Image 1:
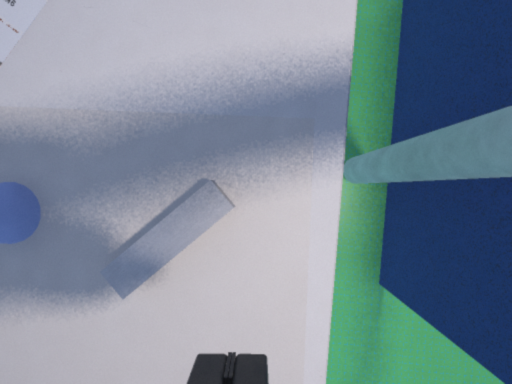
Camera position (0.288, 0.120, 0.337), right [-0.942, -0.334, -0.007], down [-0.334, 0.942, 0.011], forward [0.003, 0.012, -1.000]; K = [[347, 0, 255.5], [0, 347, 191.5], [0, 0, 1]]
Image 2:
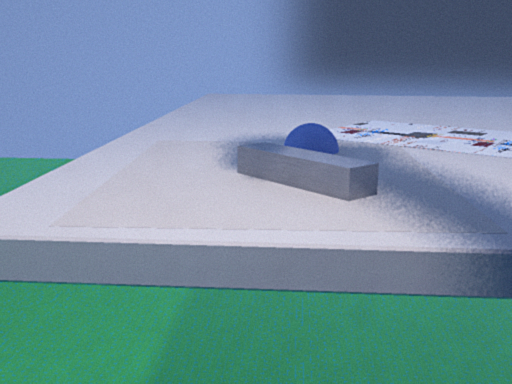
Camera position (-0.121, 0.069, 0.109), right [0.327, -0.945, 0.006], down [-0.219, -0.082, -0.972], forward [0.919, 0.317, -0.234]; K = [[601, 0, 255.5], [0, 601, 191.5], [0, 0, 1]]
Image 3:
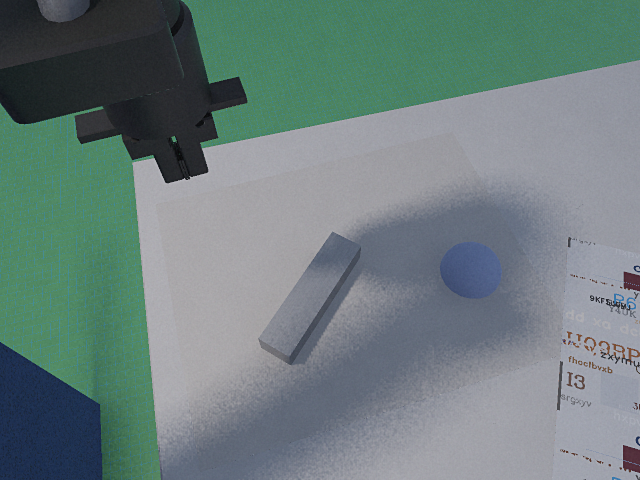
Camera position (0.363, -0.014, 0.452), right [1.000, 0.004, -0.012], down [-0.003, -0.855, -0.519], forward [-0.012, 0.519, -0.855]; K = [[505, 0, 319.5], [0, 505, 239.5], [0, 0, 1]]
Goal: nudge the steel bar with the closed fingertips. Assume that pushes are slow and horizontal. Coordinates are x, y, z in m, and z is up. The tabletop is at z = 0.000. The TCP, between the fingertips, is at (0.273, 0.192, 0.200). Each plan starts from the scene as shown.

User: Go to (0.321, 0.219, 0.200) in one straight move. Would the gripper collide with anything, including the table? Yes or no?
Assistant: No

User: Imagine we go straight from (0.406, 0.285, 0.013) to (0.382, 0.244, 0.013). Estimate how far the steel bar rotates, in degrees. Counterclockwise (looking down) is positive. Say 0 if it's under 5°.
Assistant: 0

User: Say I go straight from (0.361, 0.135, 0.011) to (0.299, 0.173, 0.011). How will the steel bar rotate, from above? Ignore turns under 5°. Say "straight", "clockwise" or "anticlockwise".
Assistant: clockwise

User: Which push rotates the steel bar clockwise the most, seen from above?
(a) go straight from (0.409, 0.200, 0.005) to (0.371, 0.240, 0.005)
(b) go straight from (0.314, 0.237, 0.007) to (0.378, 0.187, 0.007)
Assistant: (b)

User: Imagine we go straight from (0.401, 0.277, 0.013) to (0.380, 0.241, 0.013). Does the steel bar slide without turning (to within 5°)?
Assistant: Yes.

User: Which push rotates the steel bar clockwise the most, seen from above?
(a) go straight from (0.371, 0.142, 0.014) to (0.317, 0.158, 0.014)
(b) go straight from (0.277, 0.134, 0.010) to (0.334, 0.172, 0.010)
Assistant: (a)

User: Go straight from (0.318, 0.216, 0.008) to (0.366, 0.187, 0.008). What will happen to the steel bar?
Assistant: It slides, and turns clockwise by about 40° (seen from above).

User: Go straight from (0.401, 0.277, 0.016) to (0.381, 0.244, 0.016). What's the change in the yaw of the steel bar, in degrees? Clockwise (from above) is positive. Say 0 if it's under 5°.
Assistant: 0

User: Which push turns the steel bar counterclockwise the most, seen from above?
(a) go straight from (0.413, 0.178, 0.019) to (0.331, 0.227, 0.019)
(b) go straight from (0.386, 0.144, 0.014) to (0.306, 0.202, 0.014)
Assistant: (a)
